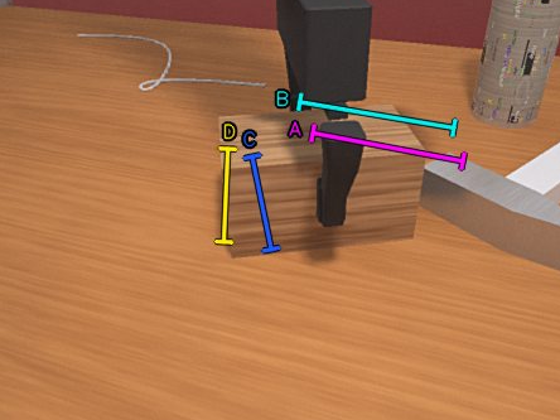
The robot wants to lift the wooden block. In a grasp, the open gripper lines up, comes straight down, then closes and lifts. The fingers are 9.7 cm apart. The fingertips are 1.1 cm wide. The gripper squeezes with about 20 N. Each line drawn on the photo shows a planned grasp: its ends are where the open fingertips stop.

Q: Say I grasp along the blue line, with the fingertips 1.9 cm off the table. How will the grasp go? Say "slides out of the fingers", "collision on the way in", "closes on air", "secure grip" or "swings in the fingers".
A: secure grip
